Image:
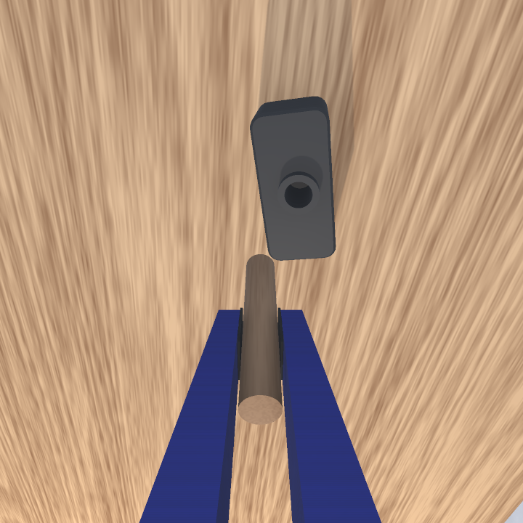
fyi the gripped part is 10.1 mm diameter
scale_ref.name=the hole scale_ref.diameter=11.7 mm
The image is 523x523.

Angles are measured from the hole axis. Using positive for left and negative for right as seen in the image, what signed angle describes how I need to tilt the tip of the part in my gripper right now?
-6°

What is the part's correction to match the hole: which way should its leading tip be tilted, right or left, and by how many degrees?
Right, 6 degrees

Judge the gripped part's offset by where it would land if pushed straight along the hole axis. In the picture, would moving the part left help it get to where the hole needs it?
No

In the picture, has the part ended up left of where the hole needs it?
Yes

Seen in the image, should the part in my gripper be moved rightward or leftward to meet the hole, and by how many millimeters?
Rightward, 10.5 mm

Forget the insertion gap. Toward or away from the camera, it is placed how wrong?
Too far away from the camera

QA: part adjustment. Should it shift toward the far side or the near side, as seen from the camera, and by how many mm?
Near side, 14.7 mm
